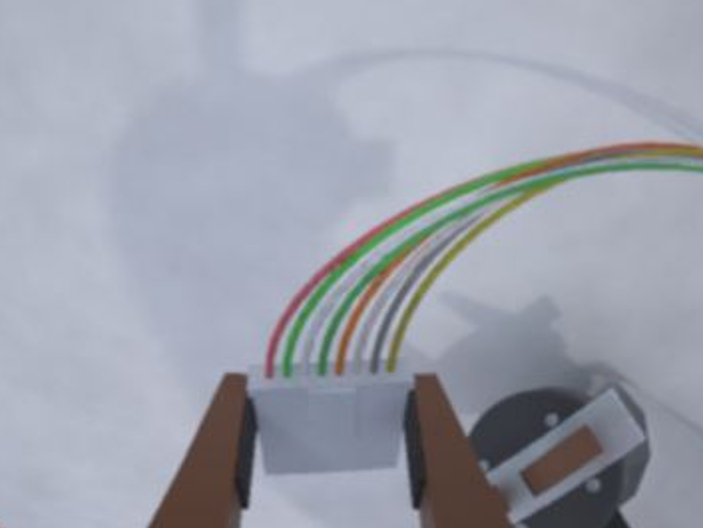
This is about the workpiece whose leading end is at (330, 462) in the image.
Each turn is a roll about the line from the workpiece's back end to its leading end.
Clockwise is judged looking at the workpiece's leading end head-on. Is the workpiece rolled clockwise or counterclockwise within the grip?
Clockwise

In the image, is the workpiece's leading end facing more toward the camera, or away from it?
Away
